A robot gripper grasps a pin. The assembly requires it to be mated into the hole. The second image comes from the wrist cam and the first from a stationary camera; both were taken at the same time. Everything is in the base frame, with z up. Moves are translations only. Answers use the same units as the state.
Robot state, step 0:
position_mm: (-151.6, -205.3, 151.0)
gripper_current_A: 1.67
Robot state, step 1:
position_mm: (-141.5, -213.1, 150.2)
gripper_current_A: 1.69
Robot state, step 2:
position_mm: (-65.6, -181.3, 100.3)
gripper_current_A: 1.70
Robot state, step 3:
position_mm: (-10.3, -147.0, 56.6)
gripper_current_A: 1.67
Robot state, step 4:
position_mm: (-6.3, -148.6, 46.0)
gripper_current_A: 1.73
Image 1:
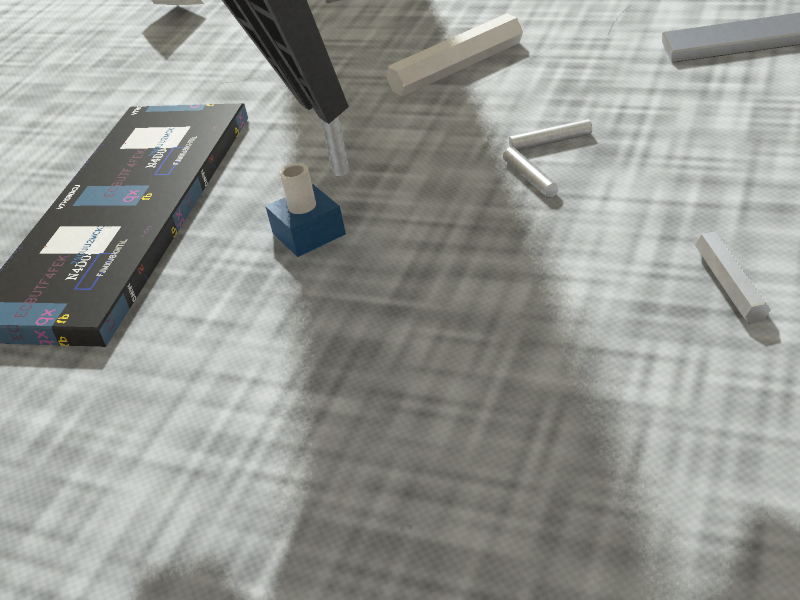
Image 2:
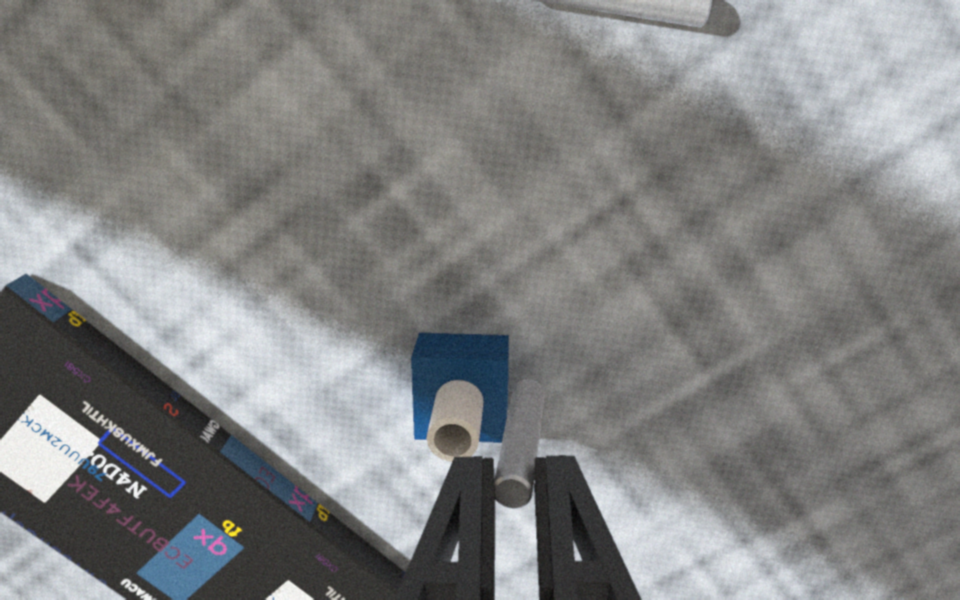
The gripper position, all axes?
(-6.3, -148.6, 46.0)

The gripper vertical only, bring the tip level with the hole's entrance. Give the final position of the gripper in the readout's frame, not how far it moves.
(-6.3, -148.6, 45.7)
